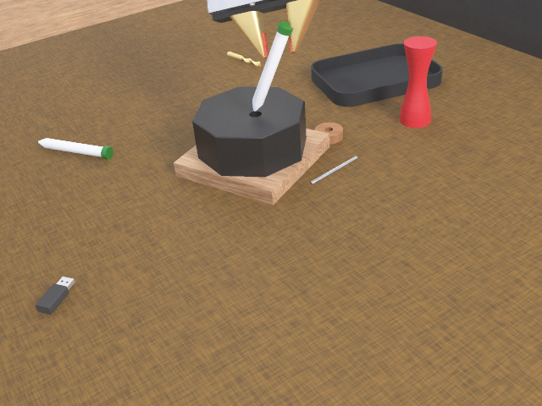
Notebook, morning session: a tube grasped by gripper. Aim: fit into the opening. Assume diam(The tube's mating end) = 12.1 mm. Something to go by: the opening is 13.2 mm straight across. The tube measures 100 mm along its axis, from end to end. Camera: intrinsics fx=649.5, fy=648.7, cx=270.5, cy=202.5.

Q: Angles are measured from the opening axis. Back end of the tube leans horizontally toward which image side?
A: Right

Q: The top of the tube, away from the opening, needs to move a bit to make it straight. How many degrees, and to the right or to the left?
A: 22° to the left

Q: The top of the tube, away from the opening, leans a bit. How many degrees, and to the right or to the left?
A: 22° to the right

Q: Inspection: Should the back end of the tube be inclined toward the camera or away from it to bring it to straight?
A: The back end should be inclined 7° away from the camera.

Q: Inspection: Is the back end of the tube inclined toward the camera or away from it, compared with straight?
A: The back end is inclined 7° toward the camera.

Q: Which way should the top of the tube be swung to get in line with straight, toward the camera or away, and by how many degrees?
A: Away from the camera, 7°
